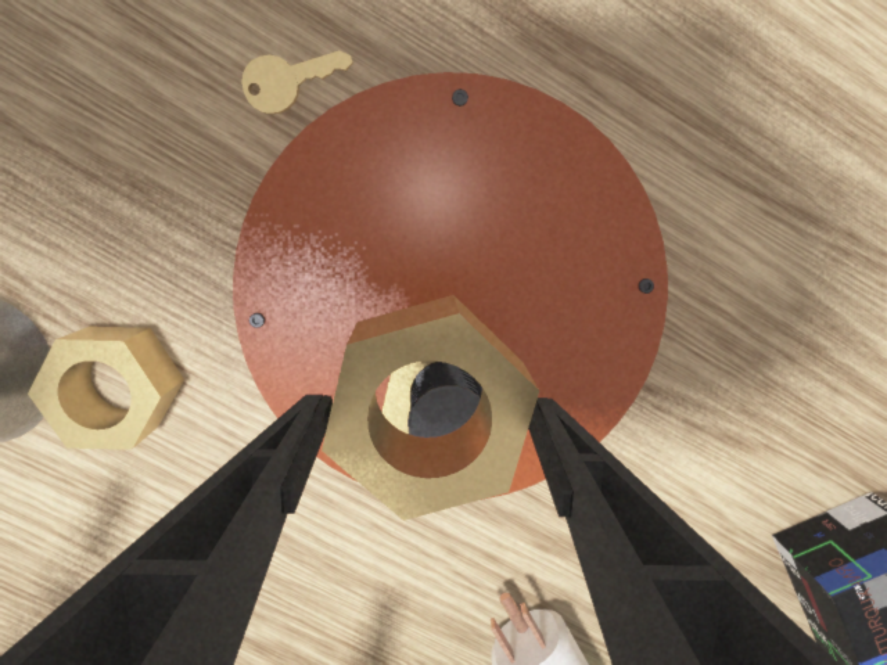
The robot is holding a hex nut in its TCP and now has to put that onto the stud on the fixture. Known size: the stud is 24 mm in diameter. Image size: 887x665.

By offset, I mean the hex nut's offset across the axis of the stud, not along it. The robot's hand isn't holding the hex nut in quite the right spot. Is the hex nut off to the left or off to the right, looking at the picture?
It's off to the left.
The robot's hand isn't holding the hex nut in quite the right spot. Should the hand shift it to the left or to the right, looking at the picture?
It should shift it to the right.
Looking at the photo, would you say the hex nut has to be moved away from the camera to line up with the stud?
Yes
